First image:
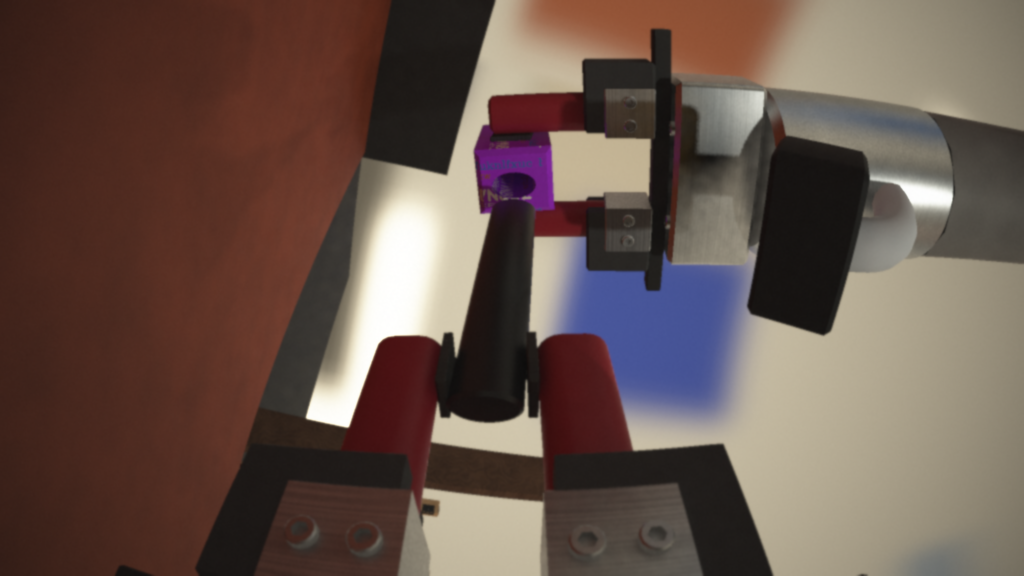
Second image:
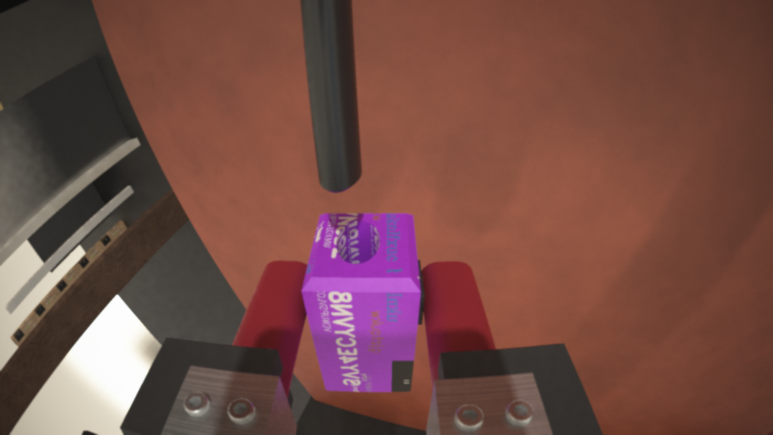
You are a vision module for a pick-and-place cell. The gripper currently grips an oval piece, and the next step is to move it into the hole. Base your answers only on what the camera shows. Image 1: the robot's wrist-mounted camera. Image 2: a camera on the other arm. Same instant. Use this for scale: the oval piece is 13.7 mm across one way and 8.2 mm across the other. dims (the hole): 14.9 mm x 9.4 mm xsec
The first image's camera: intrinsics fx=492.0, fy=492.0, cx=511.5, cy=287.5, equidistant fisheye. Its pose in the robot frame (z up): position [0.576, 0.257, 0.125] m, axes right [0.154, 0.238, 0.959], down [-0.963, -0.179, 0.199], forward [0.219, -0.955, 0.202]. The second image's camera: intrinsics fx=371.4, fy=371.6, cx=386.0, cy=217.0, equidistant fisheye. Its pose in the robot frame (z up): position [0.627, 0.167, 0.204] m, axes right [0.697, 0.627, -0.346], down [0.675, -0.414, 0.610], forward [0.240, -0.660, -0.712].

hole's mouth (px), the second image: (358, 240)
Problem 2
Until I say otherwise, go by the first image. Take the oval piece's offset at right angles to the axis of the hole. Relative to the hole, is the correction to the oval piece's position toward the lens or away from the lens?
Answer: Toward the lens
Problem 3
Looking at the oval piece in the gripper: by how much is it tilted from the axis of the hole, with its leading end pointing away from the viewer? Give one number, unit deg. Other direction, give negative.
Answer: -2
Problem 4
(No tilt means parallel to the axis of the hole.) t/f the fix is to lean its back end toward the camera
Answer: true
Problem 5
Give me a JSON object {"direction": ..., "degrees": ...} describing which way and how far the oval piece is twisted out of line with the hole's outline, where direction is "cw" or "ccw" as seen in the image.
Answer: {"direction": "cw", "degrees": 3}
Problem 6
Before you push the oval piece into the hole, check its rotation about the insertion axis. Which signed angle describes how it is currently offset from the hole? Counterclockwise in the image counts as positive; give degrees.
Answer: -3°
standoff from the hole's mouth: 16 mm
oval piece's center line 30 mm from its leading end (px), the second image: (327, 18)
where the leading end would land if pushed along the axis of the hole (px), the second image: (346, 241)
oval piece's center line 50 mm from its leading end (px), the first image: (499, 303)
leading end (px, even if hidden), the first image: (513, 210)
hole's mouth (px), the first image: (513, 185)
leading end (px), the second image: (341, 177)
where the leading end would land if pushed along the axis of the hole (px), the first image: (514, 192)
